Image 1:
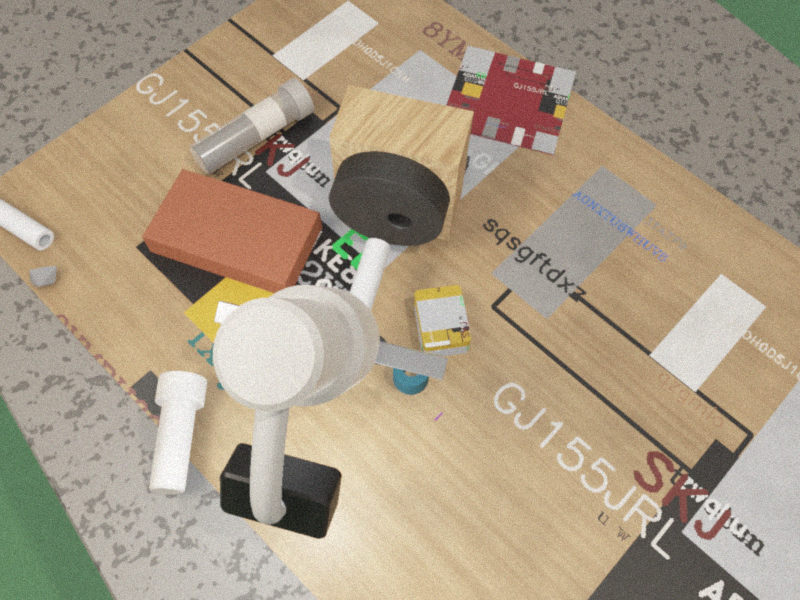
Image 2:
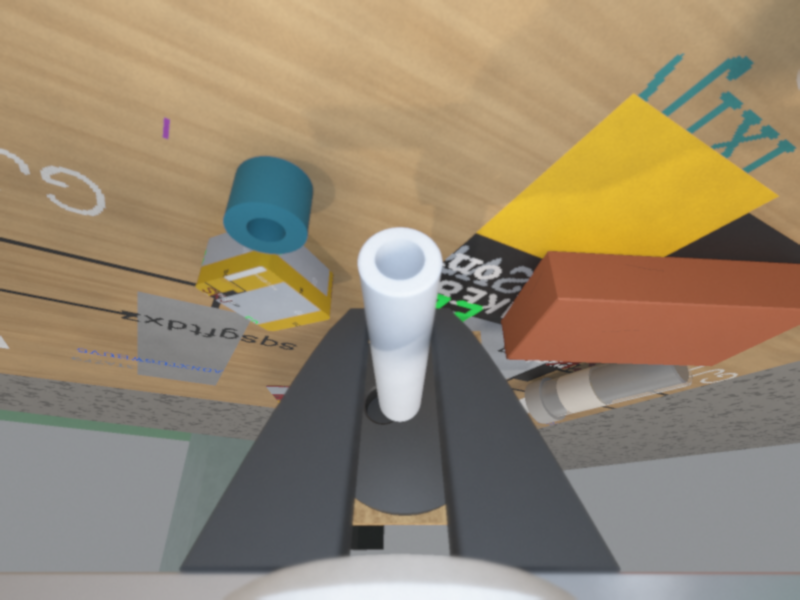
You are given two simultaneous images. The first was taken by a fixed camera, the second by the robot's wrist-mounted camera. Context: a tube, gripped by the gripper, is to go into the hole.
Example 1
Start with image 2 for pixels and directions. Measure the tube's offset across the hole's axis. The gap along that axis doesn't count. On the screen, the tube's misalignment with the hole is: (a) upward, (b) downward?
(b) downward

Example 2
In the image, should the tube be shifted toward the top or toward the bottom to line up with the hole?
Toward the top

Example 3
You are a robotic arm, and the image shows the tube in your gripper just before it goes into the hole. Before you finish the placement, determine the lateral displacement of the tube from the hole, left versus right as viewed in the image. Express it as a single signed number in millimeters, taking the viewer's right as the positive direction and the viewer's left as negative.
+7.7 mm
